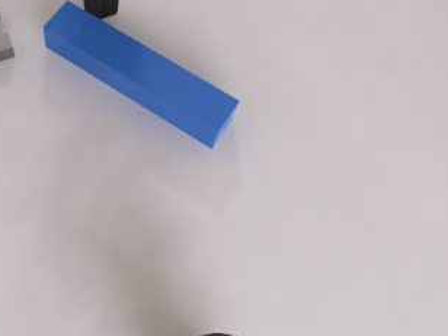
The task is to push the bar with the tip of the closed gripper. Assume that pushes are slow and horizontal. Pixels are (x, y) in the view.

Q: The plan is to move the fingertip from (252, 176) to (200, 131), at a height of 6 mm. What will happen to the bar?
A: It slides along with almost no turn.
